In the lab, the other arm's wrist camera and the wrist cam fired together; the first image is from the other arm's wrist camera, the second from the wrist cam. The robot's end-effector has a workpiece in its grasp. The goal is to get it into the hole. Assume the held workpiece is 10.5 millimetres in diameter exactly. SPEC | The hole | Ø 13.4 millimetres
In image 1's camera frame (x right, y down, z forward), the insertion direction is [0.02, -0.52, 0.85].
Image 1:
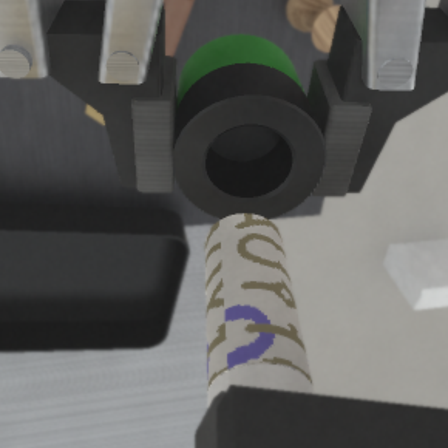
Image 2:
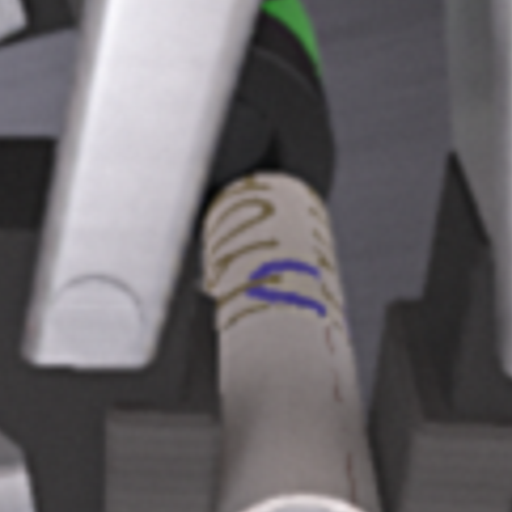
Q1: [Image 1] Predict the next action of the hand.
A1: Move the workpiece 2.3 mm to the right and 4.3 mm nearer to the camera. Then guide it straight in.
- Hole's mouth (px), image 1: (249, 165)
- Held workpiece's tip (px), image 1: (243, 241)
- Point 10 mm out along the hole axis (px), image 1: (255, 207)
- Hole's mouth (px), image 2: (207, 168)
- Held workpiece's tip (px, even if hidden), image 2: (266, 230)
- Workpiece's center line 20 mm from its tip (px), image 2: (278, 355)
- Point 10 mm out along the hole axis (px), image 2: (208, 217)
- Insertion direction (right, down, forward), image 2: [0.04, -0.62, 0.79]
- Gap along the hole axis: 11.7 mm
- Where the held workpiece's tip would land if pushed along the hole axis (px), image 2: (260, 172)
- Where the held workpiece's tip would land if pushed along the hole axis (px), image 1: (237, 189)

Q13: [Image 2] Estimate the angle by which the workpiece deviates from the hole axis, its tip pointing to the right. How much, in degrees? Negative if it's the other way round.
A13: 0
